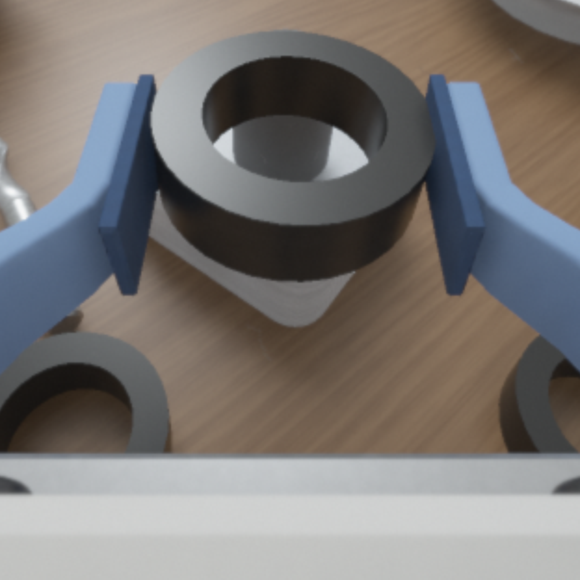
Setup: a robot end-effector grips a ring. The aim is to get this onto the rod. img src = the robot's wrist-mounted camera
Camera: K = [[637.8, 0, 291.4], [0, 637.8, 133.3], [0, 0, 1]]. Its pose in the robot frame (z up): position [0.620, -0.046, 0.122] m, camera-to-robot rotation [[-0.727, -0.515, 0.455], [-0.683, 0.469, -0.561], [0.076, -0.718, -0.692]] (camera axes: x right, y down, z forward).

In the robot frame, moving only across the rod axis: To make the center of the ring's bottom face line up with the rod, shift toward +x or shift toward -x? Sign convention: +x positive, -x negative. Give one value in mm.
27
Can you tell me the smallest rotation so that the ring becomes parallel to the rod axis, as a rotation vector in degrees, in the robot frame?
[0, 0, 0]
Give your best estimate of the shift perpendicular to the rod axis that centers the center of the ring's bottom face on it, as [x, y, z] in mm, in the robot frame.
[27.1, -29.9, 0.0]
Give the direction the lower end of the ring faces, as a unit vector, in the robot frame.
[0.00, 0.00, -1.00]
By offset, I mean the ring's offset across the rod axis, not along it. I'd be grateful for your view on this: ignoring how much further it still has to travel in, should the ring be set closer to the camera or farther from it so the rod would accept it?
farther
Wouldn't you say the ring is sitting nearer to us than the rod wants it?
Yes
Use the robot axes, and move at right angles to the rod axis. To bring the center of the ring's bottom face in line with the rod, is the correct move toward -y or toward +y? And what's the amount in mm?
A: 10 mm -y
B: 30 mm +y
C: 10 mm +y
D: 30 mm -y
D
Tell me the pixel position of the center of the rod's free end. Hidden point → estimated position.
[289, 55]
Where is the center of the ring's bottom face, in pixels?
[288, 172]
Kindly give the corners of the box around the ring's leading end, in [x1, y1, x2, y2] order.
[158, 89, 416, 283]
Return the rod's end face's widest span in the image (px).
89 px
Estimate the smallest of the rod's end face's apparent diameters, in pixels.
54 px
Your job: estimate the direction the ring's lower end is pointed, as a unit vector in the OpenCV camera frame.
[-0.08, 0.72, 0.69]
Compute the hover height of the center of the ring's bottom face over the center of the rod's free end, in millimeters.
11 mm
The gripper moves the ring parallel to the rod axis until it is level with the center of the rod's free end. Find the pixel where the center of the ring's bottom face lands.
[283, 222]
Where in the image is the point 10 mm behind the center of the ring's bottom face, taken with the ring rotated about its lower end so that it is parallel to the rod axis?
[294, 117]
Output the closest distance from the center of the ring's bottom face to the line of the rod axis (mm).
40 mm
